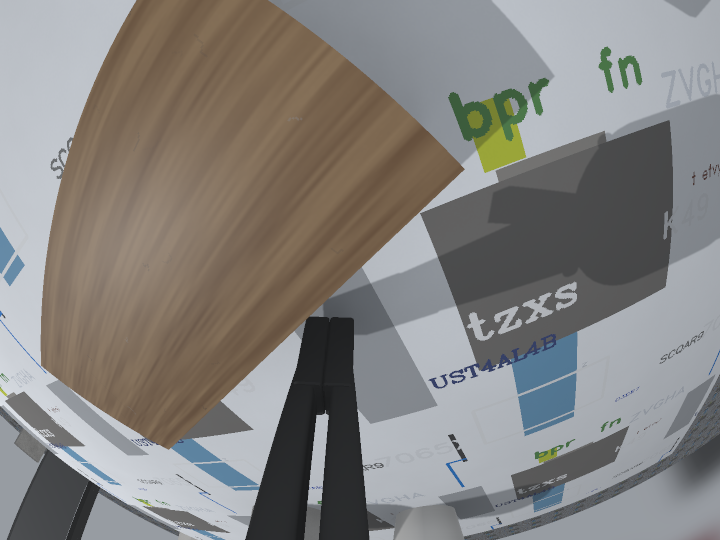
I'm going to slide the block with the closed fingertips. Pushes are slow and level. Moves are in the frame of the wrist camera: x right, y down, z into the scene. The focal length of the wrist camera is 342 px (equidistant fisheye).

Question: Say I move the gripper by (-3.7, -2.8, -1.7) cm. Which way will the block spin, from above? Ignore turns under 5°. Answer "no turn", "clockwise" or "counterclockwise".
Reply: no turn
